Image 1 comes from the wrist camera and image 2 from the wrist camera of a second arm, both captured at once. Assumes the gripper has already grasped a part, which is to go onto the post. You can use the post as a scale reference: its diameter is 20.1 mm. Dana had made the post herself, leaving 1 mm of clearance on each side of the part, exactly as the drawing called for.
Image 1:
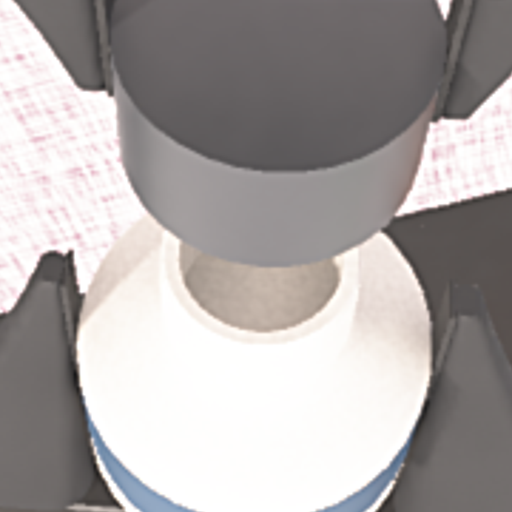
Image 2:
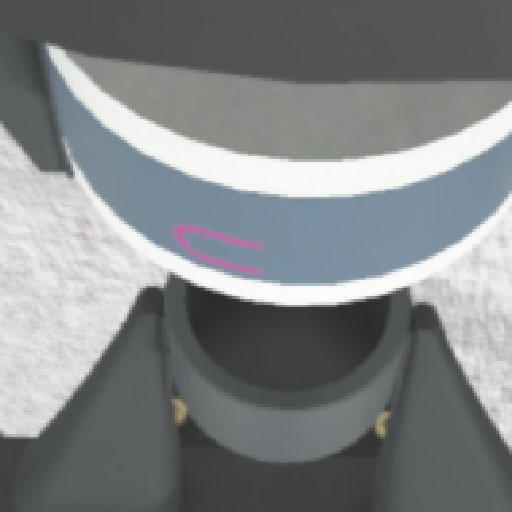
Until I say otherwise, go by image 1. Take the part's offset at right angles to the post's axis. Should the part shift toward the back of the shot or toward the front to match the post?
Toward the front
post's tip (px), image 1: (261, 255)
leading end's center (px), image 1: (270, 133)
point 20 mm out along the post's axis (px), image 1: (270, 143)
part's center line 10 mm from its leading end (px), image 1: (275, 64)
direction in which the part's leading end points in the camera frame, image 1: [-0.03, 0.61, 0.79]
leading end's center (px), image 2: (287, 295)
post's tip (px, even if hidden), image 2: (292, 200)
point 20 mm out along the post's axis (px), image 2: (287, 298)
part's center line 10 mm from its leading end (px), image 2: (285, 335)
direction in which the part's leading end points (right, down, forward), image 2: [0.01, -0.56, -0.83]
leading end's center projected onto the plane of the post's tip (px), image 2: (293, 193)
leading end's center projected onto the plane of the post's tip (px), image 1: (261, 249)
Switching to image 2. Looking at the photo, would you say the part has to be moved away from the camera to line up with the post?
No
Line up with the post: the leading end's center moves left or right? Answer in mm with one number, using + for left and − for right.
0.1
